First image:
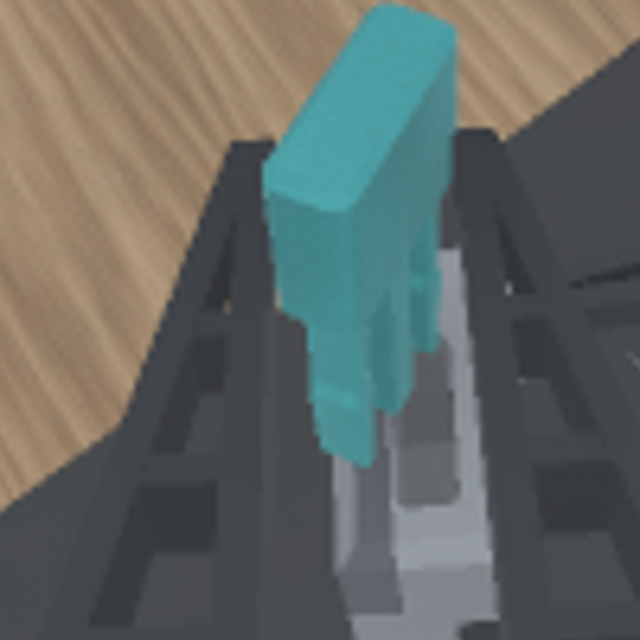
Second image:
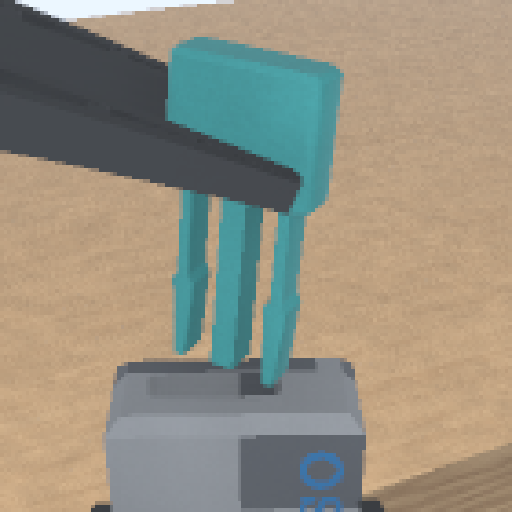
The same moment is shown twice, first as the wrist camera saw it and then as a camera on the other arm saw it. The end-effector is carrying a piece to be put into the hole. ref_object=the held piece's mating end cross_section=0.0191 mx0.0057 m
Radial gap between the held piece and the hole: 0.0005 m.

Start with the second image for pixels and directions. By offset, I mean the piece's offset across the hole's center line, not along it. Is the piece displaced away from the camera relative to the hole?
Yes
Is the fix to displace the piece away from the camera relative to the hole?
No
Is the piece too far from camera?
Yes
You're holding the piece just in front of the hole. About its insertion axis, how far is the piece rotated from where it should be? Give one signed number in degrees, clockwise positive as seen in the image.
+29°
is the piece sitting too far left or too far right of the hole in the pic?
too far right
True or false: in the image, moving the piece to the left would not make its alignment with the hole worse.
True
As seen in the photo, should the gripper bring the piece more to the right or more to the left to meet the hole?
It should bring it more to the left.
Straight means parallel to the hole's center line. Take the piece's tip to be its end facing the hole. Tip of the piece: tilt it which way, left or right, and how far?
5° to the right
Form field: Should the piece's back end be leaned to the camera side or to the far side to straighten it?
The back end should be leaned 3° to the far side.
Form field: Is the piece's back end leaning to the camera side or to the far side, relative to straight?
The back end leans 3° to the camera side.
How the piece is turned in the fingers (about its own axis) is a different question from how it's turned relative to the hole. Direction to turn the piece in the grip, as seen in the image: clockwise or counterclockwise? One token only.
counterclockwise
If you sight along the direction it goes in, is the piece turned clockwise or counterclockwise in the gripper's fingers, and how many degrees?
Clockwise, 29 degrees
